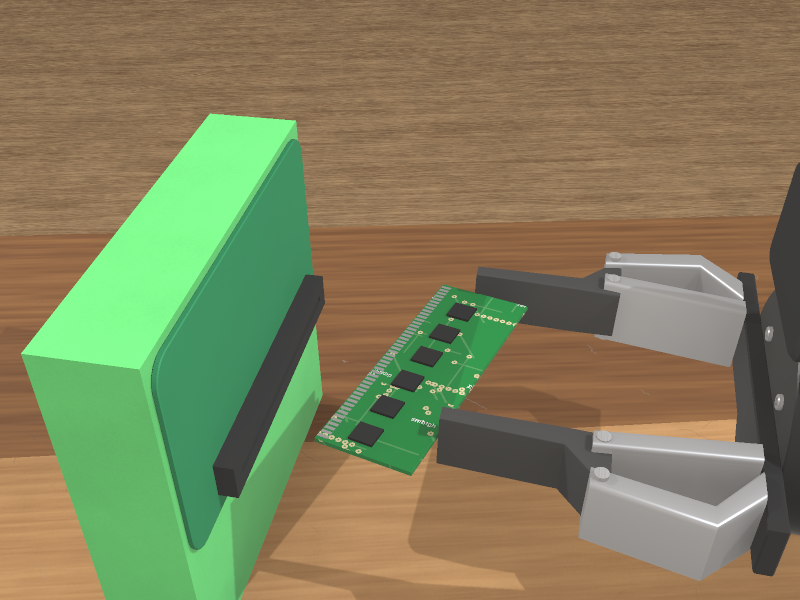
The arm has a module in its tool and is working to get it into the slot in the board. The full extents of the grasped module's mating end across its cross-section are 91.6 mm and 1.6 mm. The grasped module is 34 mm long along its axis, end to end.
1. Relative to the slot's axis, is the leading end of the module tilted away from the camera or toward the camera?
away
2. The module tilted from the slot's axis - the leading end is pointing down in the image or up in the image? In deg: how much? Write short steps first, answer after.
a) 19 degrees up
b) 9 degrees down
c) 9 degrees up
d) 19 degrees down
Leading end at [384, 355]
30 mm back along its center line: [463, 379]
If it were straight, that would be at [470, 366]
The difference has a component of 14.4 px down in the image
At about 2.98 px/mm, that's 14.4 / 2.98 = 4.8 mm
Its rear end leans asin(4.8 / 30) = 9° that way, so its leading end points up in the image
Answer: c
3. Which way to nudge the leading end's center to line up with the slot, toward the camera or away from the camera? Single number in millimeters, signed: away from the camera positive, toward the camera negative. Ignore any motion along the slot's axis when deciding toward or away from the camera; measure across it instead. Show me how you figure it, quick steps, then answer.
Leading end at [384, 355], slot at [285, 375]
Gap along the axis ≈ 36.5 mm
Pushed straight in, it lands at [283, 342]
Its miss has a component of 5.7 px toward the camera
Scale that way ≈ 0.81 px/mm
Offset = 5.7 / 0.81 = 7.0 mm
Answer: 7.0
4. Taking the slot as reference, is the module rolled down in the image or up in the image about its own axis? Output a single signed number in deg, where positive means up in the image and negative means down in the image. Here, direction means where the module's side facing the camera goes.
1
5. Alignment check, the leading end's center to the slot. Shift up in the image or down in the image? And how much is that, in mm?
down, 11.5 mm
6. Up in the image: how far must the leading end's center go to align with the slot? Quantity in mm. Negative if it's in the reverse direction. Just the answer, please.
-11.5
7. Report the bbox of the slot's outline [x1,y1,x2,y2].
[243, 297, 319, 470]
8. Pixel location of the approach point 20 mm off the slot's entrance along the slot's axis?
[339, 382]
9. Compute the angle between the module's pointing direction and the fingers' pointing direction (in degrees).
17 degrees
